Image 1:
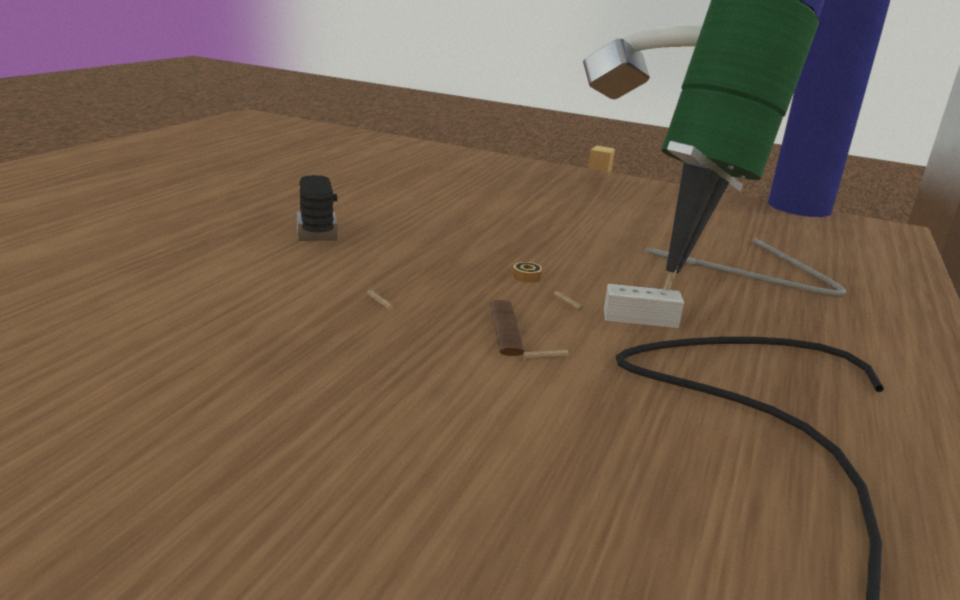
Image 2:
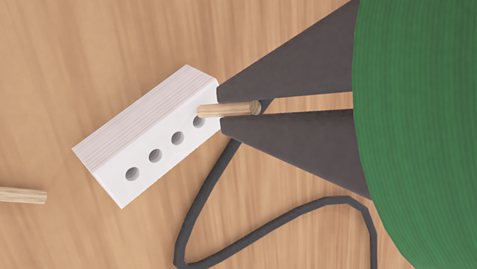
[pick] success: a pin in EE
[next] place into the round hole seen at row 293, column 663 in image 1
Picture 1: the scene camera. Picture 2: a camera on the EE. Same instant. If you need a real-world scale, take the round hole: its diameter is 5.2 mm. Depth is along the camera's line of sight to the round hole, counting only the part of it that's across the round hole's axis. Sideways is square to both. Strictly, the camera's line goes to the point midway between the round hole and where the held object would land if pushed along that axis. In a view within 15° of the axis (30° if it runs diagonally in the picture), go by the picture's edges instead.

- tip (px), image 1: (666, 289)
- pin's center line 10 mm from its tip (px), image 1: (670, 276)
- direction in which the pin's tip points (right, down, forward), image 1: [-0.30, 0.94, 0.14]
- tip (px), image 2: (201, 111)
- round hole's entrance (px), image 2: (199, 121)
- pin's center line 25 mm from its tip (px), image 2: (247, 108)
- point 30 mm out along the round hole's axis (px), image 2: (252, 155)
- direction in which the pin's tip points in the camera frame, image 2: [-0.61, 0.00, 0.79]
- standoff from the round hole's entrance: 2 mm
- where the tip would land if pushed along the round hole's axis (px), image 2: (199, 109)
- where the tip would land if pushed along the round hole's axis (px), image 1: (665, 292)
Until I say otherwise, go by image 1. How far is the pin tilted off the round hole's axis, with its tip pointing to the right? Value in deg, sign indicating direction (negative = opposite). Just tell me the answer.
-8
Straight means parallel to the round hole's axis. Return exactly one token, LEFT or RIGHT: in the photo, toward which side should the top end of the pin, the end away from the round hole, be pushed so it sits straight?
LEFT
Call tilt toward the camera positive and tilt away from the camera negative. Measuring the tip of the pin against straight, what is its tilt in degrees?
+19°
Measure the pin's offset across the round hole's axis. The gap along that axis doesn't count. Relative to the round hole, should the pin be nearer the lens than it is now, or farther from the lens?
Nearer
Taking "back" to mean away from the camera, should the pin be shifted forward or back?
forward
